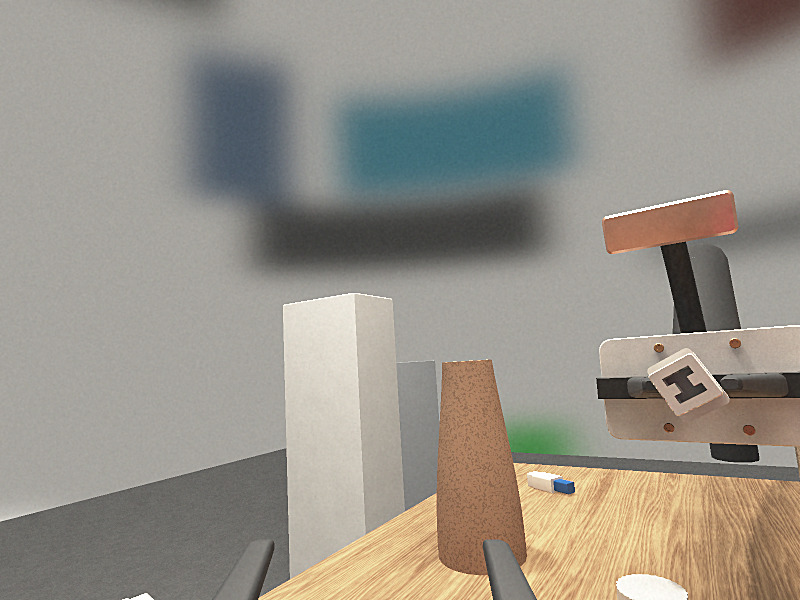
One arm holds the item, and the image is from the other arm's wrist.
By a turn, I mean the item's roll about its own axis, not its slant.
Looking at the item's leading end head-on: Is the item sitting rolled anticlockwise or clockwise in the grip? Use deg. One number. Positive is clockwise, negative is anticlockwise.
-28
